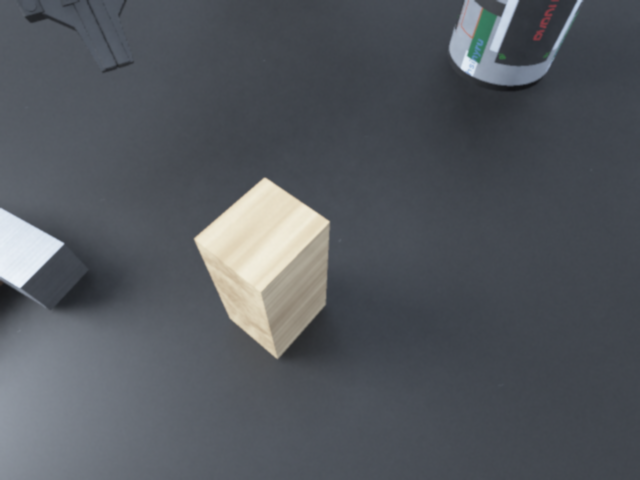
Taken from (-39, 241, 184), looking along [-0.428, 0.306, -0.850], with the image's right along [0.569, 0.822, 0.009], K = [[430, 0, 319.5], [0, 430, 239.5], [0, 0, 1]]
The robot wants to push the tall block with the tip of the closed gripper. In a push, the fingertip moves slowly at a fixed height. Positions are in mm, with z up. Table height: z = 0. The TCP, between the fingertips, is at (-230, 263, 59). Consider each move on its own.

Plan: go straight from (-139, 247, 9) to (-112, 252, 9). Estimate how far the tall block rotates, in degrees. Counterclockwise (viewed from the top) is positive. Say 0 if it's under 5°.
21

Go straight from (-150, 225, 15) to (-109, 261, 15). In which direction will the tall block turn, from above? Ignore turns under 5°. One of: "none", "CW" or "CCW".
CCW

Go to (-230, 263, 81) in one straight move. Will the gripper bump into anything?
No

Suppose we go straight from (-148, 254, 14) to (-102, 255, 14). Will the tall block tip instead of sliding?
No
